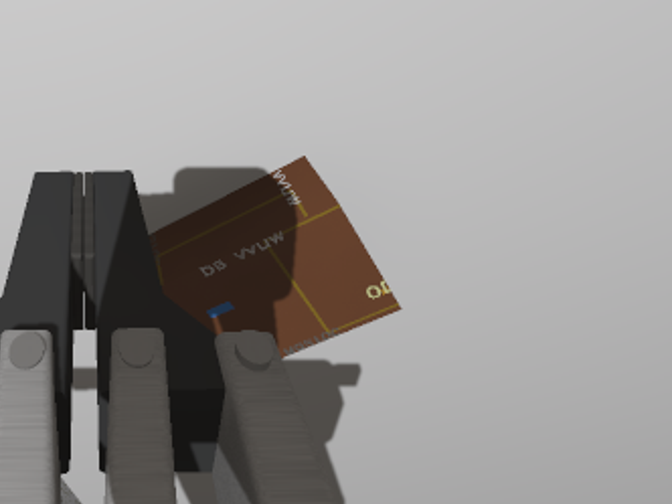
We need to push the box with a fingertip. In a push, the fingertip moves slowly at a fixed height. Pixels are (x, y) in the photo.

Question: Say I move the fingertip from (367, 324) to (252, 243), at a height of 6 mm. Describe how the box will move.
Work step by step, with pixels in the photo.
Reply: In the photo, it goes mostly left.
The center of mass is at (256, 275). Projected to the push's height, it's at (250, 260).
The push's line passes above the center of mass.
Pushing left, above the center of mass, turns it counterclockwise.
Answer: It slides, and turns counterclockwise by about 25° (seen from above).
